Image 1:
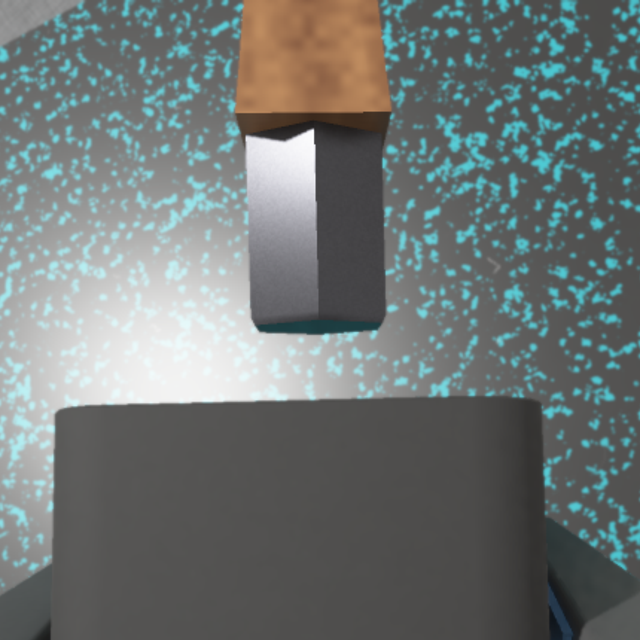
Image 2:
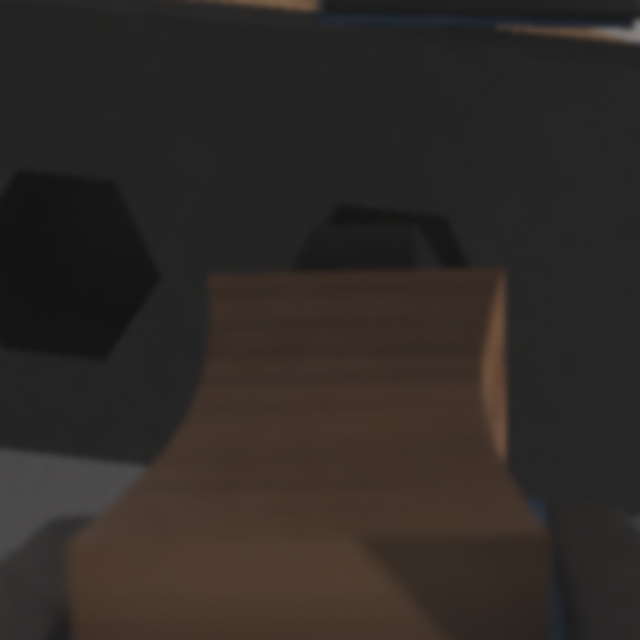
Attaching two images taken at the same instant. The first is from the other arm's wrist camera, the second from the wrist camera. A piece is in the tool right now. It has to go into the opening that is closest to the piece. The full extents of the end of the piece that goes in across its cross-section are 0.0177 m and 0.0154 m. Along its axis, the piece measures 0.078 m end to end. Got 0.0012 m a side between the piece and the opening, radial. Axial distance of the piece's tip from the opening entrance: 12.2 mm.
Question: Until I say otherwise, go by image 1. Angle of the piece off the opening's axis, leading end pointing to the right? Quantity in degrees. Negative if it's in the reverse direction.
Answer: +1
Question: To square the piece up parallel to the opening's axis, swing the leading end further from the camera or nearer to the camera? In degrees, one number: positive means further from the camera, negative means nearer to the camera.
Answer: -6
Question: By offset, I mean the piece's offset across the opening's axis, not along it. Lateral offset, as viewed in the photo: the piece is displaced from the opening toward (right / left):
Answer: Right
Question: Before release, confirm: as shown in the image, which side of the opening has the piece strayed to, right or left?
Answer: Right
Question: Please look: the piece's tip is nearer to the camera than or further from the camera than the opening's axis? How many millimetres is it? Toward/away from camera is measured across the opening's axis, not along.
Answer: Nearer, 0.3 mm
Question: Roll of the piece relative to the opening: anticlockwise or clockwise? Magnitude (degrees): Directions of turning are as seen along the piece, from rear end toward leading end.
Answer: Anticlockwise, 6°
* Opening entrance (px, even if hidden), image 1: [300, 431]
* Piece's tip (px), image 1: [318, 327]
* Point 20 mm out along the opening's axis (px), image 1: [299, 264]
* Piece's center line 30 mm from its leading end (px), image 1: [312, 73]
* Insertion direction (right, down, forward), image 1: [0.02, 1.00, -0.09]
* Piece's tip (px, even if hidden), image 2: [368, 308]
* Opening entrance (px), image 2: [383, 302]
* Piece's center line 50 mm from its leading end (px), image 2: [341, 502]
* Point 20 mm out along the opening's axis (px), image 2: [353, 355]
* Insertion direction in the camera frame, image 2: [0.10, -0.21, 0.97]
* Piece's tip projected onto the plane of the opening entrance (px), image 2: [385, 279]
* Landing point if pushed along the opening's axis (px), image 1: [320, 430]
